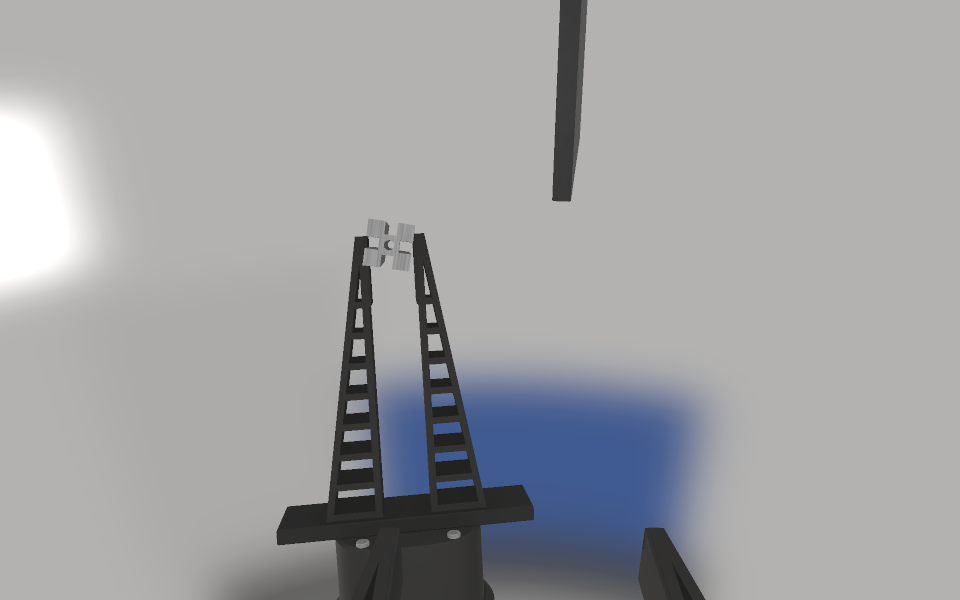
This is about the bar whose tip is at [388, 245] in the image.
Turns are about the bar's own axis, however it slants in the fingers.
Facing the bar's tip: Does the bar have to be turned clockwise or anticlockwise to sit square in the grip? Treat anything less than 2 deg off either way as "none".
Anticlockwise
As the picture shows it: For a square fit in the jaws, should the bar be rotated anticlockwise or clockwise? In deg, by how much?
11.0 deg anticlockwise
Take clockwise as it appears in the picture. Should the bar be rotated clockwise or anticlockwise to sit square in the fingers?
Anticlockwise
